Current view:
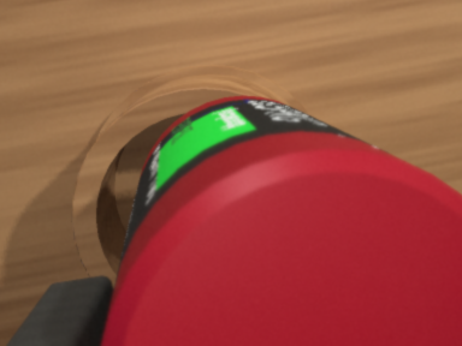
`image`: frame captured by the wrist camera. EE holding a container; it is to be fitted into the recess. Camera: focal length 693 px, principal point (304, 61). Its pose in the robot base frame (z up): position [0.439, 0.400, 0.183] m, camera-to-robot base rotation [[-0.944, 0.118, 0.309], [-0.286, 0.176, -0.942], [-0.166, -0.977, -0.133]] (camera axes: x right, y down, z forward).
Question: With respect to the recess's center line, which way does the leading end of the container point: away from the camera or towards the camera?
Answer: Away
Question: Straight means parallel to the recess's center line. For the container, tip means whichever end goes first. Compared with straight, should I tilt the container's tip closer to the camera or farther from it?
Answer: Closer to the camera.
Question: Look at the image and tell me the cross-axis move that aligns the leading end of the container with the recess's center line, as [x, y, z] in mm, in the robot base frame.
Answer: [10.3, 3.9, -7.3]
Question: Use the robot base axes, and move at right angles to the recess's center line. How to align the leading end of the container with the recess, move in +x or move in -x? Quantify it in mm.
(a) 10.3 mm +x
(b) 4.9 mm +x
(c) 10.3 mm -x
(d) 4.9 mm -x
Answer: a
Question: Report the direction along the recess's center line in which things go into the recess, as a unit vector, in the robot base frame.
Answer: [0.35, -0.94, 0.00]
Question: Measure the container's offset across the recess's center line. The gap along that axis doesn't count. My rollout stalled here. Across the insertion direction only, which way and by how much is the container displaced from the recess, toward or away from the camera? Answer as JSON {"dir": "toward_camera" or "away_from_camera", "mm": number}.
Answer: {"dir": "toward_camera", "mm": 10.5}
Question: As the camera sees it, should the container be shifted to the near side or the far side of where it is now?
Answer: the far side
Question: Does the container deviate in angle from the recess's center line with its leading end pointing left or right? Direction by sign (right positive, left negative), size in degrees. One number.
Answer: -6
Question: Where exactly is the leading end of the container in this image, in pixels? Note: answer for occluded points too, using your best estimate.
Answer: (242, 197)
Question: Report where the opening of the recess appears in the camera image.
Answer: (204, 216)
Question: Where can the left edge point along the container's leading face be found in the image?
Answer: (147, 186)
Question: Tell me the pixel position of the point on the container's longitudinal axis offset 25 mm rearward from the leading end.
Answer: (256, 225)
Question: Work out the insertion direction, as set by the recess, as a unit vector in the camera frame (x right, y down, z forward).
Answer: [-0.07, -0.12, 0.99]
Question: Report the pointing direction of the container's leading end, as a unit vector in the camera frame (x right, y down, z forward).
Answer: [-0.19, -0.02, 0.98]
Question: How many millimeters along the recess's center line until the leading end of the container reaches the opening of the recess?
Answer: 13.4 mm
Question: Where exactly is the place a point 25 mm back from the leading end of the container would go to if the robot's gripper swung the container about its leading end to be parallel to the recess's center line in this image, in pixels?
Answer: (239, 239)
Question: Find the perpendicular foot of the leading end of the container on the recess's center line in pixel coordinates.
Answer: (200, 236)
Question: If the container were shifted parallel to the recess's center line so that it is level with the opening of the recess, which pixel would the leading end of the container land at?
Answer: (243, 180)
